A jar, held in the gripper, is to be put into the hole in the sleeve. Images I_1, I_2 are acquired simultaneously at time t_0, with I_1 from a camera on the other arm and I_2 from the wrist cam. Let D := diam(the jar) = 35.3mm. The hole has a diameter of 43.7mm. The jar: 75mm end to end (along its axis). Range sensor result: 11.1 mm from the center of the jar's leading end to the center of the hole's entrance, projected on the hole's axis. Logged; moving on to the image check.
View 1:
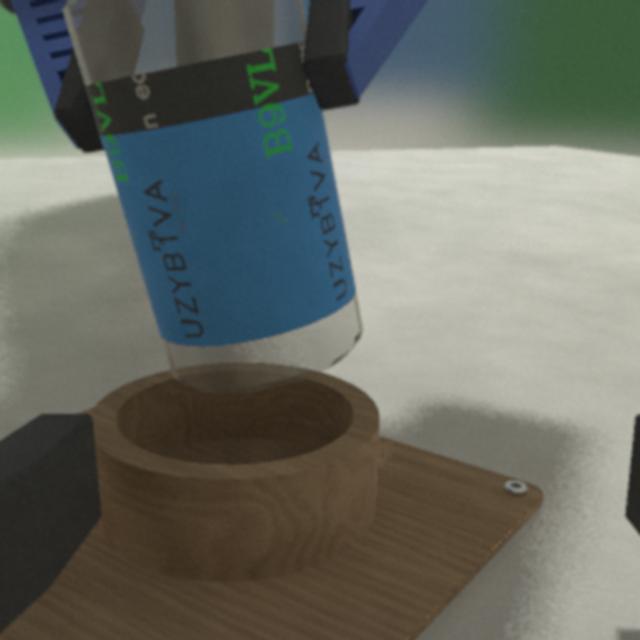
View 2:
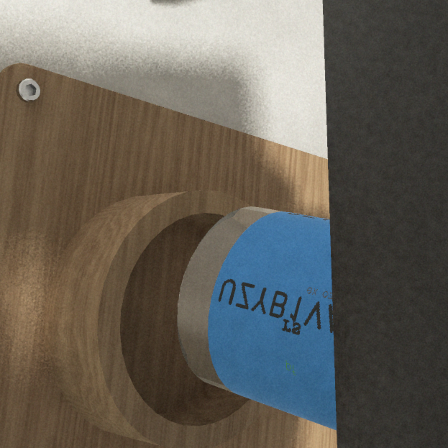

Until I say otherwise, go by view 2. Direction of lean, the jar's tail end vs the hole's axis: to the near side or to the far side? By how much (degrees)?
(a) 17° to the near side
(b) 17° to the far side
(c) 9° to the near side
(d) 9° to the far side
d
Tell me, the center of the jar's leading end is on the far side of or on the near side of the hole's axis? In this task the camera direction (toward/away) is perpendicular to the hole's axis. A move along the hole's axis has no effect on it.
near side
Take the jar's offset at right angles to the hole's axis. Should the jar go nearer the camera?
No
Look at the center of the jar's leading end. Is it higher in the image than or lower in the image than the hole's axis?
higher
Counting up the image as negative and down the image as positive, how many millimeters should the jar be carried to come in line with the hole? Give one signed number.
+5.0 mm
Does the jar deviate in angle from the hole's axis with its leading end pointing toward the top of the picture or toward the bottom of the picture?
up
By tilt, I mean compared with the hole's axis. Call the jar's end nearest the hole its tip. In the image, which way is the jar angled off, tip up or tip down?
Tip up
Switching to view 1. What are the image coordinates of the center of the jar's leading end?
(269, 356)
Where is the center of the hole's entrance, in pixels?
(237, 411)
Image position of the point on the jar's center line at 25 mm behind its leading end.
(237, 220)
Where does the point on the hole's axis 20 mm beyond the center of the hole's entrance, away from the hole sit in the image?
(235, 307)
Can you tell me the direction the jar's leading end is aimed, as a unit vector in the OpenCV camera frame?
[0.18, 0.90, 0.40]
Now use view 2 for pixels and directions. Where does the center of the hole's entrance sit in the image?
(209, 317)
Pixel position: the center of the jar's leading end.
(234, 293)
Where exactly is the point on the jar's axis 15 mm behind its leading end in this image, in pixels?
(295, 309)
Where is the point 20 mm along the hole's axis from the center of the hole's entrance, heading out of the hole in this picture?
(277, 322)
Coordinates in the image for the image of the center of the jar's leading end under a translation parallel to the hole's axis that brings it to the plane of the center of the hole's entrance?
(198, 292)
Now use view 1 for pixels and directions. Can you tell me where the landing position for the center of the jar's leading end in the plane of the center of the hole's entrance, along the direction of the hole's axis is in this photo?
(270, 411)
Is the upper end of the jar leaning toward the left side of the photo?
Yes
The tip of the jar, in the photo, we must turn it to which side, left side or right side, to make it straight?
left
